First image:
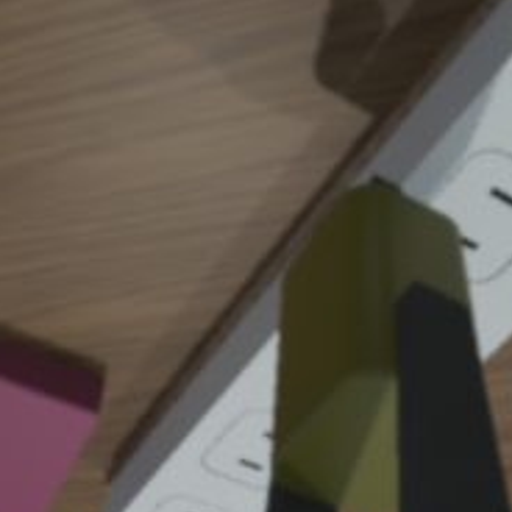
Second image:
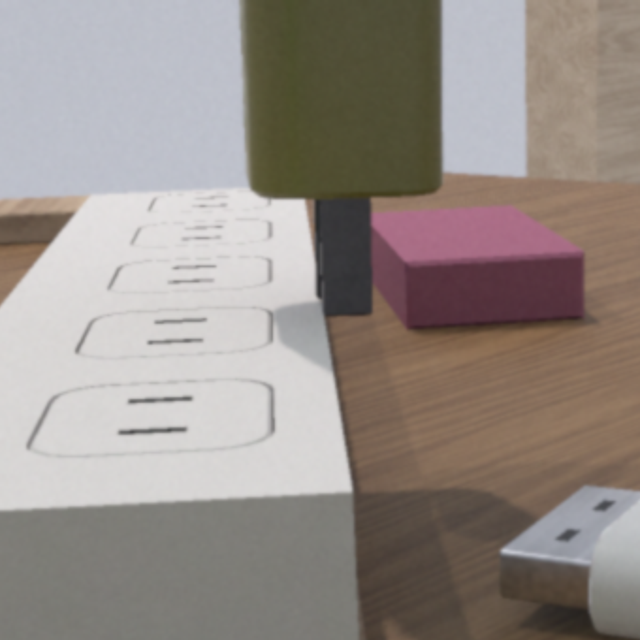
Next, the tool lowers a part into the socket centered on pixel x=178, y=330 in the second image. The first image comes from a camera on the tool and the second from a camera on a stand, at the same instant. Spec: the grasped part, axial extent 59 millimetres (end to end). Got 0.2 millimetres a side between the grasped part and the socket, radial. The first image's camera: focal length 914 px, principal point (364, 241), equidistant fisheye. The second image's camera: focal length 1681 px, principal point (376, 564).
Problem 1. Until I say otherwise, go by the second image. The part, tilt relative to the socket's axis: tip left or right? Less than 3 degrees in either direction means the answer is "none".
none

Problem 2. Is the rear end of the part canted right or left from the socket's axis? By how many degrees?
right, 1 degree

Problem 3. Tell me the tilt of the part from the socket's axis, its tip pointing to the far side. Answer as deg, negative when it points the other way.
0

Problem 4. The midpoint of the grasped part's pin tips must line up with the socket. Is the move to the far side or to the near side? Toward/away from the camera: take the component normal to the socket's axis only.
near side

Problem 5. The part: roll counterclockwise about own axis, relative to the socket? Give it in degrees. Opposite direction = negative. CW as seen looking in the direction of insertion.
2

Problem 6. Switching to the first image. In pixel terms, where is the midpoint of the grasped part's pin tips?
(367, 206)

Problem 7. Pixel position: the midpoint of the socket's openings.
(483, 219)

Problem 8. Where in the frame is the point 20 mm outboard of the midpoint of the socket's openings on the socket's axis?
(500, 288)

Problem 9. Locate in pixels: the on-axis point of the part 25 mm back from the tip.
(371, 294)

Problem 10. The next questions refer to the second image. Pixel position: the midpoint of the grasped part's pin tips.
(343, 306)

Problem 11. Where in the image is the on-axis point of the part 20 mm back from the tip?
(340, 149)

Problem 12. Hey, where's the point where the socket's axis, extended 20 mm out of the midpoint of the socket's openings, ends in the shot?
(165, 166)

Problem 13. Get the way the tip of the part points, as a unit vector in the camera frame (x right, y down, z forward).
[0.01, 0.95, 0.32]

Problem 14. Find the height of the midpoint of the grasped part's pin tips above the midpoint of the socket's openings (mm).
0.3 mm

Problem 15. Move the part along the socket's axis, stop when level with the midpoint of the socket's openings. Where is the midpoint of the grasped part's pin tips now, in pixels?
(343, 308)

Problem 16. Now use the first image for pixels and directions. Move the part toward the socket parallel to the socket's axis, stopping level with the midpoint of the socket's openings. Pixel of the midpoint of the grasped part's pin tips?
(367, 205)
